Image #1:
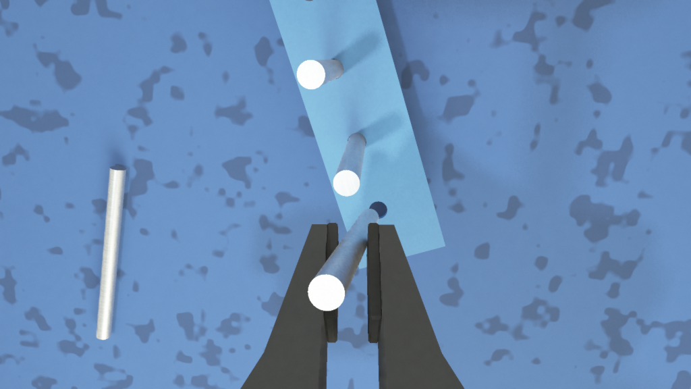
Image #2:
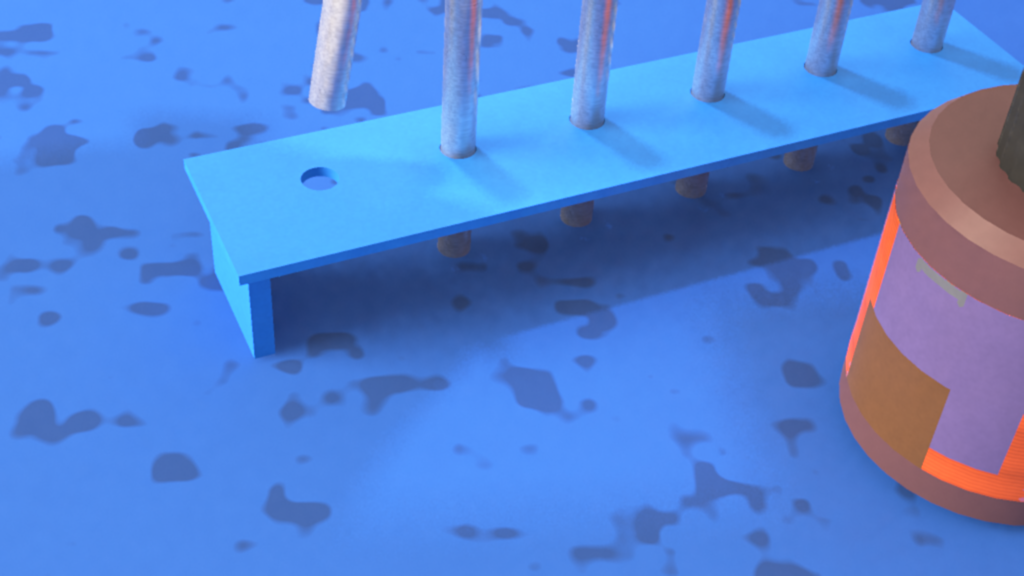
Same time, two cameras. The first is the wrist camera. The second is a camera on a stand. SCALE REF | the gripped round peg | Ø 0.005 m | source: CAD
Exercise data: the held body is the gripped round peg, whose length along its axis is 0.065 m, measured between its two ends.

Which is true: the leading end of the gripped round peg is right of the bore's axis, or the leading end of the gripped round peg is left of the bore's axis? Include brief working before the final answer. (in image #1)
Tip at [369, 217], bore at [378, 210]
Gap along the axis ≈ 11.3 mm
Pushed straight in, it lands at [370, 205]
Its miss has a component of 8.2 px left
Scale that way ≈ 3.43 px/mm
Offset = 8.2 / 3.43 = 2.4 mm
So: left
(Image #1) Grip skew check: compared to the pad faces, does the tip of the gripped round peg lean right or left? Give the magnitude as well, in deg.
right, 7 degrees
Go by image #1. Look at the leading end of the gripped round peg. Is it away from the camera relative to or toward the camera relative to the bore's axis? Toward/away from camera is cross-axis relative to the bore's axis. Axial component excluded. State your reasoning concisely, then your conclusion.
Image #1: tip at [369, 217], bore at [378, 210]
Image #2: tip at [327, 101], bore at [319, 178]
Let g be the gap along the axis, d the offset away from image #1's camera, and s the offset to the right in image #1
s ≈ -2.4 mm
In image #1 it looks 2.1 mm out along the axis: 0.3 g + 0.95 d + 0.03 s = 2.1
In image #2 it looks 10.4 mm out along the axis: 0.79 g + 0.01 d - 0.61 s = 10.4
Solving: g = 11.3 mm, d = -1.3 mm
So: toward
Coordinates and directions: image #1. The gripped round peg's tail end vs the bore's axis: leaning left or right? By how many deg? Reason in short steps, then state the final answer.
Tip at [369, 217]
50 mm back along its center line: [342, 264]
If it were straight, that would be at [364, 311]
The difference has a component of 22.9 px left
At about 5.94 px/mm, that's 22.9 / 5.94 = 3.9 mm
Its tail end leans asin(3.9 / 50) = 4° that way, so its tip points right
So: left, 4 degrees
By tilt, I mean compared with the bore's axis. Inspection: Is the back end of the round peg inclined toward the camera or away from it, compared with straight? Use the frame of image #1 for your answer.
The back end is inclined 9° toward the camera.
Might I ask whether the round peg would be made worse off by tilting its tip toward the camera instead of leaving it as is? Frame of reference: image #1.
No
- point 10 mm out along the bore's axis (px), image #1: [378, 221]
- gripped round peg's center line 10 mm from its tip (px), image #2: [337, 35]
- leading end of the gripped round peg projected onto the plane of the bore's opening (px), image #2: [329, 168]
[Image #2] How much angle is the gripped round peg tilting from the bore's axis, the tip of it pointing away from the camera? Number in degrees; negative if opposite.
-4
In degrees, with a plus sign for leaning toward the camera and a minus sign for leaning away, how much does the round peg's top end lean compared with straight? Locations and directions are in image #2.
-4°
